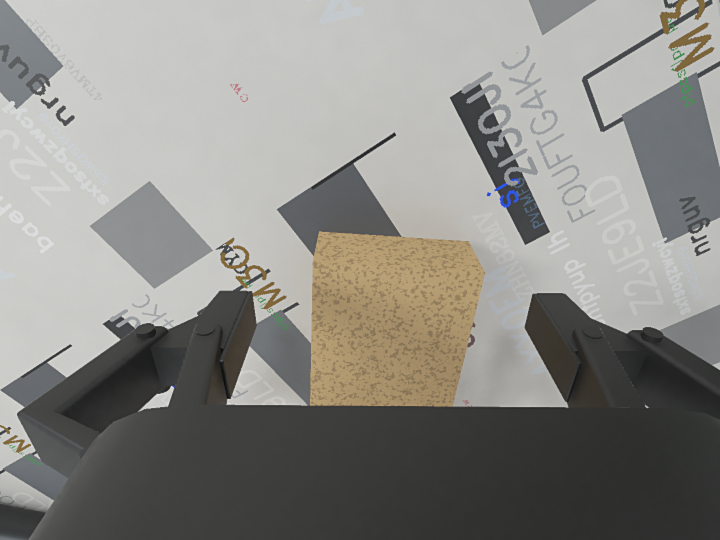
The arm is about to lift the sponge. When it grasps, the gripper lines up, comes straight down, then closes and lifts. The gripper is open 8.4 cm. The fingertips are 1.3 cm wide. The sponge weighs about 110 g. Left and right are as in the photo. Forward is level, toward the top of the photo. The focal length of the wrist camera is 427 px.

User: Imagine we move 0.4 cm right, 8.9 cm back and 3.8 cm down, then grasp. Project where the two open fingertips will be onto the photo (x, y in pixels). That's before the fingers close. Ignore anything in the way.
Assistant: (302, 417) and (474, 418)

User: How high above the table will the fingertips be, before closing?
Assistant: 0.8 cm

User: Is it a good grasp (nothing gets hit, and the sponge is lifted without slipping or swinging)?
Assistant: Yes

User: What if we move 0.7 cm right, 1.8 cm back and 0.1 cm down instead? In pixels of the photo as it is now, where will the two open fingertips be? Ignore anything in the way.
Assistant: (282, 352) and (537, 354)

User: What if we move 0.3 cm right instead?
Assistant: (264, 308) and (537, 310)

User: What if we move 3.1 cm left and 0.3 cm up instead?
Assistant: (148, 314) and (428, 316)

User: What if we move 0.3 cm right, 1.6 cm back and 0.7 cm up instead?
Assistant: (265, 363) and (534, 366)

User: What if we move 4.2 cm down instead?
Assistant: (277, 248) and (491, 250)

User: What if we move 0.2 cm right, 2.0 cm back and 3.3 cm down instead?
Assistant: (283, 303) and (493, 305)

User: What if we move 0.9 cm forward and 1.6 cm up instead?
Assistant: (237, 316) and (555, 318)

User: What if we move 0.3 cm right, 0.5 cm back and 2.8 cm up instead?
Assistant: (244, 385) and (571, 387)
